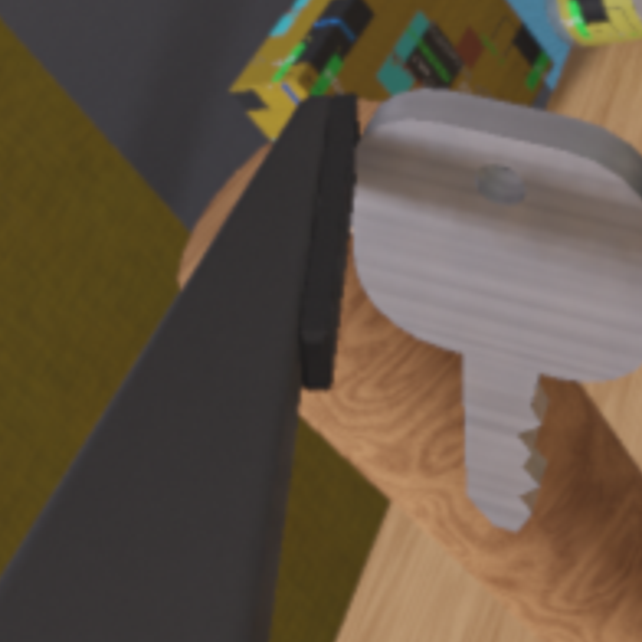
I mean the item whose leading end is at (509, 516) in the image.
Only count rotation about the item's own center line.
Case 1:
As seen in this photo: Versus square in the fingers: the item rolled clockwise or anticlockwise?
clockwise
